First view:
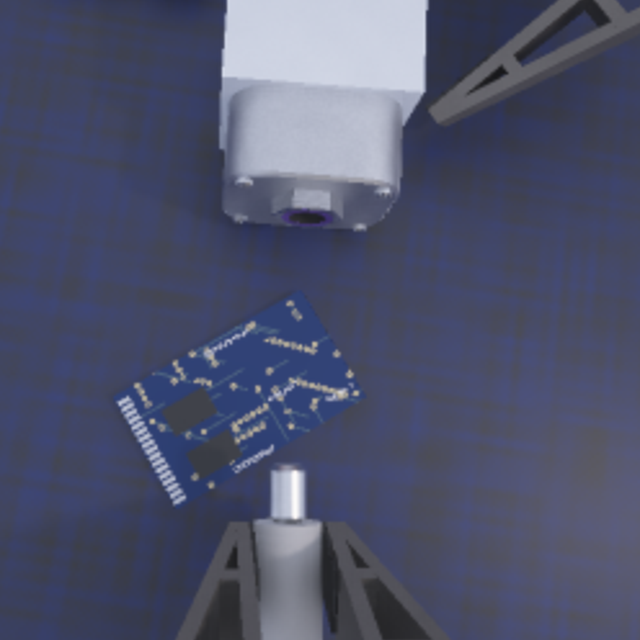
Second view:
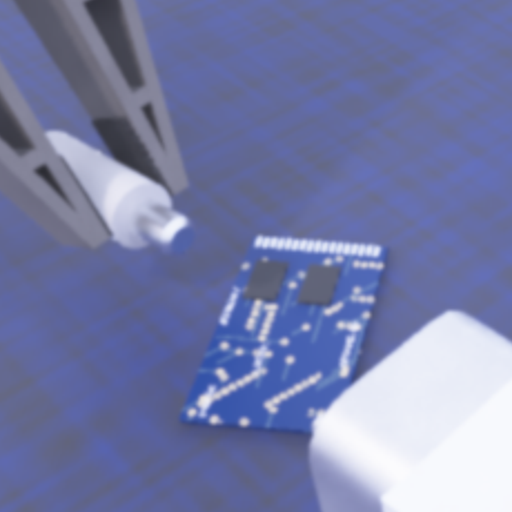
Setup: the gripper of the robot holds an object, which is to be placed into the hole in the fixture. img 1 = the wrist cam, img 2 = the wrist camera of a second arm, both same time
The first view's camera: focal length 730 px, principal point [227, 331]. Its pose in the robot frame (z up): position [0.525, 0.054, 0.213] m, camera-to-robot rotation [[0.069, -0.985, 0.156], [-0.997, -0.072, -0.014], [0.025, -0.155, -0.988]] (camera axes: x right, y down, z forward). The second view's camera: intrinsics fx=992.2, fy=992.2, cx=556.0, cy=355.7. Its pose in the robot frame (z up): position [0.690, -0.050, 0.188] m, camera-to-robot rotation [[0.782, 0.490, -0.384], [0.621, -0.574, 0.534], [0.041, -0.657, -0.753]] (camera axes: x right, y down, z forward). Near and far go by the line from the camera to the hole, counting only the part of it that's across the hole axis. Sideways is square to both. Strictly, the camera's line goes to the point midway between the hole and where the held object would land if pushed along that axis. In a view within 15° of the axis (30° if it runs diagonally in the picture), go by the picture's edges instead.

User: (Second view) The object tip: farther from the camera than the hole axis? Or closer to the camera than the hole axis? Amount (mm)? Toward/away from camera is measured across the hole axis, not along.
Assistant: closer, 2 mm
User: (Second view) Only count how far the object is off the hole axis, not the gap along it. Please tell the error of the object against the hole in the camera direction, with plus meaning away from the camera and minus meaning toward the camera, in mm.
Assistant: -2 mm
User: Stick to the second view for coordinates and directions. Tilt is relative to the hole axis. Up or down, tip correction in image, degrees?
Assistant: Down 4°
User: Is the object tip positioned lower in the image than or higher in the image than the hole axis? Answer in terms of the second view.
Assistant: higher
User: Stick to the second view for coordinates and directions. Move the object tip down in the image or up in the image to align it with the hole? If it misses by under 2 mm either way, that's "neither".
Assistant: down
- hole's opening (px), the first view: [307, 218]
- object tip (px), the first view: [287, 464]
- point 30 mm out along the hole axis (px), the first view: [301, 329]
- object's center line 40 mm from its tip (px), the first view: [287, 632]
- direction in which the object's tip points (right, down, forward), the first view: [0.01, -0.99, 0.13]
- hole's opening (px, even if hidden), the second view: [377, 394]
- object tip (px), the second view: [182, 239]
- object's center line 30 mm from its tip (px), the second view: [98, 190]
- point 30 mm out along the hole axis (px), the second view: [280, 325]
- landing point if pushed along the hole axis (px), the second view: [383, 379]
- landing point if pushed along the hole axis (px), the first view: [301, 214]
